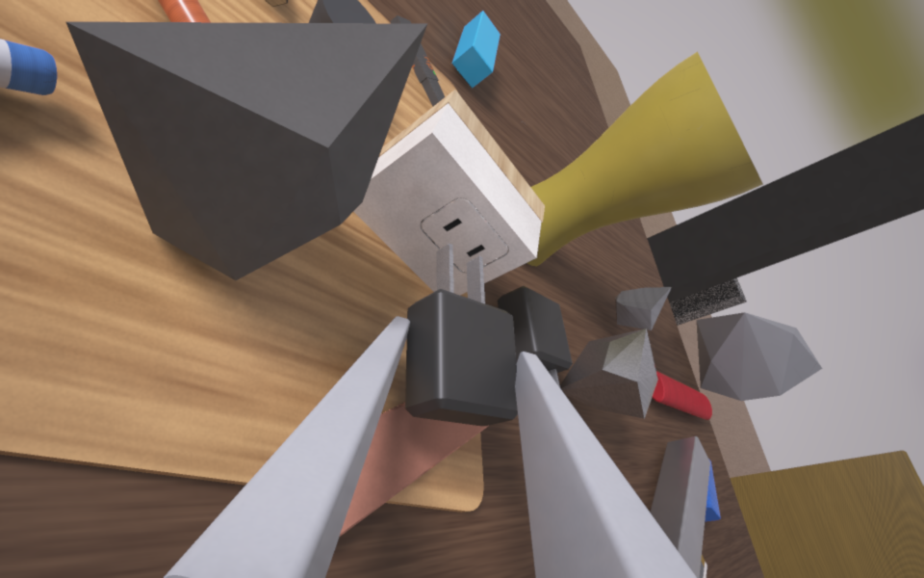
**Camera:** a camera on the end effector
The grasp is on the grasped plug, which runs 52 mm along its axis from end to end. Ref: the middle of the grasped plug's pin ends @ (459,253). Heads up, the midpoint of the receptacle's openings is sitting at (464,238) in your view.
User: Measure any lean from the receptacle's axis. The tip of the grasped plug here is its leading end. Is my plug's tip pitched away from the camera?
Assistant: No.
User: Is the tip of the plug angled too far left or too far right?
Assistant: Too far left
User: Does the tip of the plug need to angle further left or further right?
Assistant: Further right
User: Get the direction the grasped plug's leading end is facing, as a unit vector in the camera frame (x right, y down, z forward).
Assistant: [-0.03, -0.90, 0.43]
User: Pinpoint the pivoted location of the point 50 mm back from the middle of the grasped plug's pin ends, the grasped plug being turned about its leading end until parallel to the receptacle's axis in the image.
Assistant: (420,375)
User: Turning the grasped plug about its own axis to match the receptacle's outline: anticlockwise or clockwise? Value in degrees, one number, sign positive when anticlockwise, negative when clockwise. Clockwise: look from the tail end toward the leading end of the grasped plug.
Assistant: -7
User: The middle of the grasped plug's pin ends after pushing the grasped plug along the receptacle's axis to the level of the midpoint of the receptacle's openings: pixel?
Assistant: (466,233)
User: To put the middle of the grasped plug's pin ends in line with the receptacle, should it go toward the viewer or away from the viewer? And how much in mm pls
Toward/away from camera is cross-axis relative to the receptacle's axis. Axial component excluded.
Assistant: away, 1.9 mm
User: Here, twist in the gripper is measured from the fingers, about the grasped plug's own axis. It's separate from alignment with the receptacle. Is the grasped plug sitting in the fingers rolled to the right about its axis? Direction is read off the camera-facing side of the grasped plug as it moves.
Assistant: yes
